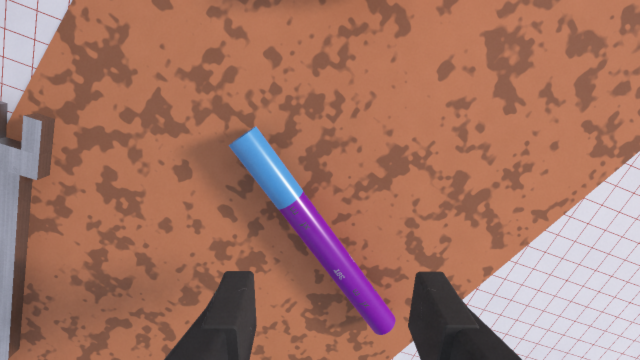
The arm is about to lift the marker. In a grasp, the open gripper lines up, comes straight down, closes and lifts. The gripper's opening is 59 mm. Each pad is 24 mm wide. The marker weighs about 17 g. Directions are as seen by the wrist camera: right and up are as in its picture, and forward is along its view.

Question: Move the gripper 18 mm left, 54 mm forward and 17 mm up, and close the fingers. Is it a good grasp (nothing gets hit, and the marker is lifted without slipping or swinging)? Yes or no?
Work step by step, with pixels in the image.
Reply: Open fingertips: (243, 230) and (350, 231)
Their height above the table: 5 mm
Way in: clear.
The fingers overlap it by 11 mm from their tips.
Width at the pads: 31 mm
Once gripped, the pads press on it head-on.
Weight: about 17 g
Center of mass: (321, 240), 5 mm horizontally from the middle of where it's gripped
The pads can hold that.
Answer: Yes
